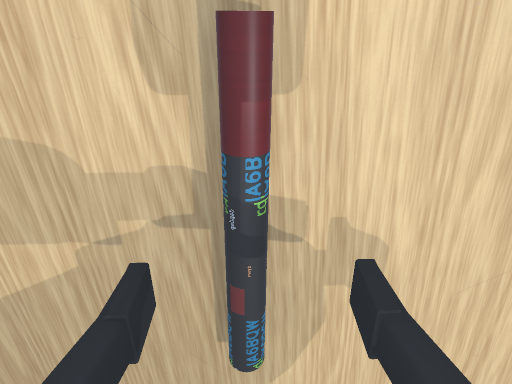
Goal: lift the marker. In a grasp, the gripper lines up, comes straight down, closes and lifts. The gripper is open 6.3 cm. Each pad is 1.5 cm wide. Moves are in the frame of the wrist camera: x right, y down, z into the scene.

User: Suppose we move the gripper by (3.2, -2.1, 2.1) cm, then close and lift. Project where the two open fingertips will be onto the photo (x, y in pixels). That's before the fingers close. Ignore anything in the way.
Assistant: (254, 214) and (421, 212)

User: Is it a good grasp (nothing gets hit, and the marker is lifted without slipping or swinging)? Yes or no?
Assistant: No

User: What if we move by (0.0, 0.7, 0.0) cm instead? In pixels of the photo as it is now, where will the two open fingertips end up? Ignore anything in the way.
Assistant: (153, 305) and (351, 301)

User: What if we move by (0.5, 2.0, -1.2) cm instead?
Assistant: (157, 365) and (379, 360)

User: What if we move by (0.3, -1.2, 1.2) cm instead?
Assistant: (171, 241) and (350, 238)

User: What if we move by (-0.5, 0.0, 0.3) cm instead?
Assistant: (141, 282) and (334, 278)

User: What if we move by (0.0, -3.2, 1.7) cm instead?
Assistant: (166, 183) and (339, 180)
